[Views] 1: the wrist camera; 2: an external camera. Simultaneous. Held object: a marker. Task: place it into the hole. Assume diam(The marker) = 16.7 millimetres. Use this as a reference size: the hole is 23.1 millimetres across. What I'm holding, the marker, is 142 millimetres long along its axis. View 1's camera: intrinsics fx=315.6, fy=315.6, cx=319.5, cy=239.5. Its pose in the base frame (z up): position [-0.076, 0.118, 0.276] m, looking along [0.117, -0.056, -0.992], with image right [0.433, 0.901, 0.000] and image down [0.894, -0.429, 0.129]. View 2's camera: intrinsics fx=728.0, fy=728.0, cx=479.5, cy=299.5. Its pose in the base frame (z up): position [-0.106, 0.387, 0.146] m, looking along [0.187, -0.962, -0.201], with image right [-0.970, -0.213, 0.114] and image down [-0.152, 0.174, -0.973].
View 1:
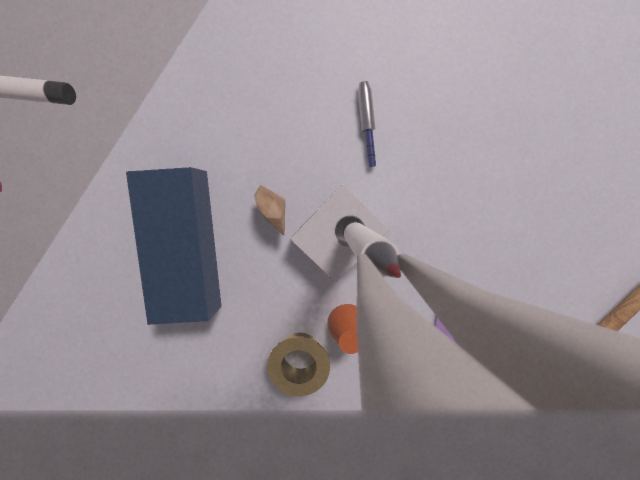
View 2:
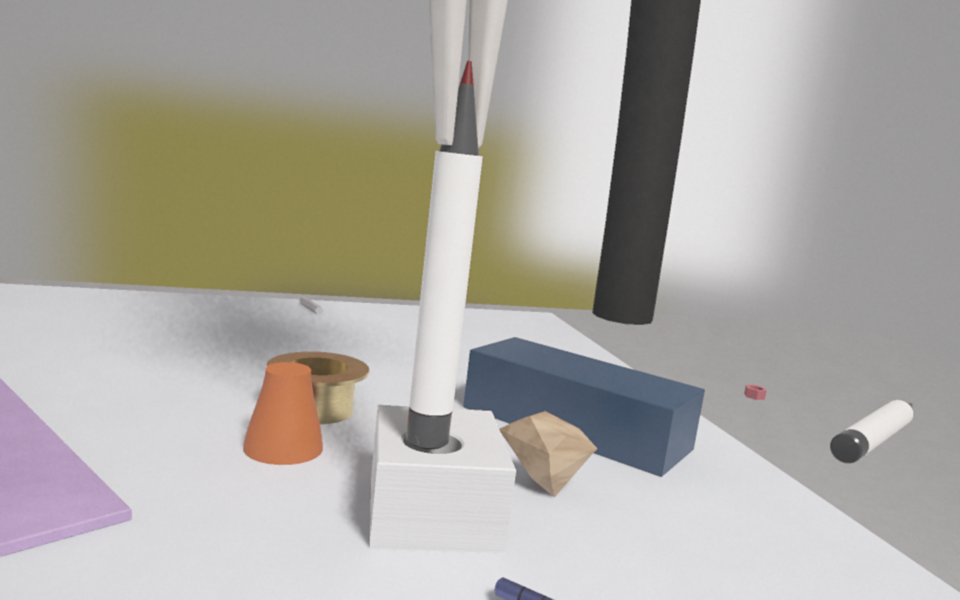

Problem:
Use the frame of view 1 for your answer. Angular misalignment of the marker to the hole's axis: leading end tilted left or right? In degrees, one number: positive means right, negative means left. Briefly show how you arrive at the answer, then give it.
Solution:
Leading end at [353, 232]
50 mm back along its center line: [361, 240]
If it were straight, that would be at [361, 240]
The difference has a component of 0.1 px left
At about 1.63 px/mm, that's 0.1 / 1.63 = 0.1 mm
Its rear end leans asin(0.1 / 50) = 0° that way
Final answer: 0
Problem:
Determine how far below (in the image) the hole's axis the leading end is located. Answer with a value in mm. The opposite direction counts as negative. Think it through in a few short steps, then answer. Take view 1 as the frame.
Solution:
Leading end at [353, 232], hole at [349, 231]
Gap along the axis ≈ 0.2 mm
Pushed straight in, it lands at [353, 232]
Its miss has a component of 0.8 px toward the bottom of the picture
Scale that way ≈ 1.29 px/mm
Offset = 0.8 / 1.29 = 0.6 mm
Final answer: 0.6
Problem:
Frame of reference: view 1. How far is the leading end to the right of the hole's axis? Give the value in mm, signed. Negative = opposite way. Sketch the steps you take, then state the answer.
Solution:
Leading end at [353, 232], hole at [349, 231]
Gap along the axis ≈ 0.2 mm
Pushed straight in, it lands at [353, 232]
Its miss has a component of 3.4 px right
Scale that way ≈ 1.3 px/mm
Offset = 3.4 / 1.3 = 2.6 mm
Final answer: 2.6
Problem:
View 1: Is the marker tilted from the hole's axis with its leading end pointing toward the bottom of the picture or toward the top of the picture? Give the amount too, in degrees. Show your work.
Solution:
Leading end at [353, 232]
50 mm back along its center line: [361, 240]
If it were straight, that would be at [361, 240]
The difference has a component of 0.4 px toward the top of the picture
At about 1.62 px/mm, that's 0.4 / 1.62 = 0.2 mm
Its rear end leans asin(0.2 / 50) = 0° that way
Final answer: 0°
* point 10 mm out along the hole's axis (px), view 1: [351, 232]
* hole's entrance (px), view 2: [432, 440]
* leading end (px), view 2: [427, 441]
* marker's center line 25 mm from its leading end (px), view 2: [433, 380]
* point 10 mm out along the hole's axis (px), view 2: [435, 416]
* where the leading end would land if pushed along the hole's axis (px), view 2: [427, 441]
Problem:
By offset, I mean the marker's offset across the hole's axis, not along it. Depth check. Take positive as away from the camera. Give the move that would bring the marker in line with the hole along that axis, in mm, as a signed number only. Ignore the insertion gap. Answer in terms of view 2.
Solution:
+1.7
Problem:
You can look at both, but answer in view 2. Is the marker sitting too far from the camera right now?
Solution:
No
